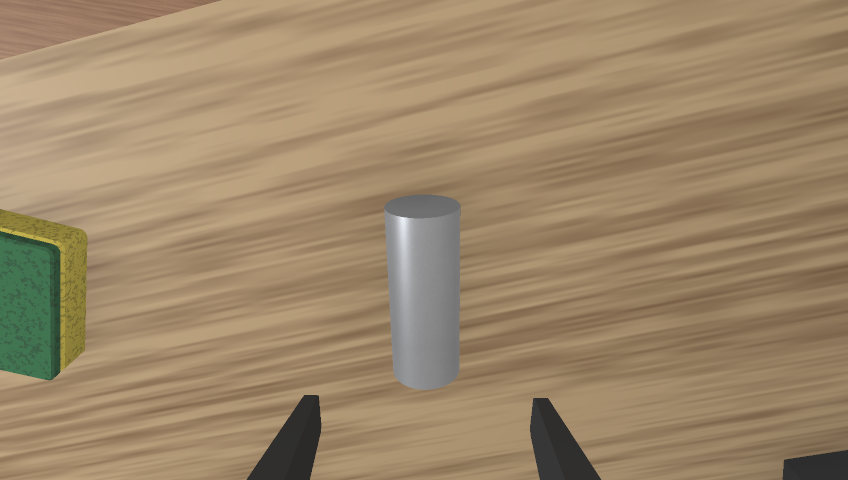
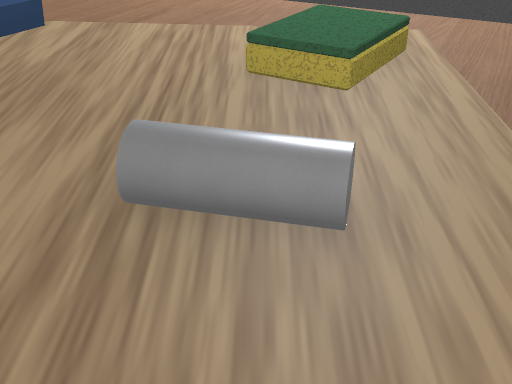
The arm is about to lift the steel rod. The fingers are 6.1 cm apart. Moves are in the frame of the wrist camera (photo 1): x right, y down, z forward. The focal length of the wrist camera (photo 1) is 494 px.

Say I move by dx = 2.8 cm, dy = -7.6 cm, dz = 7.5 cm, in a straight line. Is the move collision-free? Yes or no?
No

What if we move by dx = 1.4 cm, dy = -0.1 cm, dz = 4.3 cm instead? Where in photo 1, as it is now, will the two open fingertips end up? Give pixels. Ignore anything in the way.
(380, 369) and (543, 371)

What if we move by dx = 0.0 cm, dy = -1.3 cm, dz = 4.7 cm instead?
(345, 335) and (504, 337)
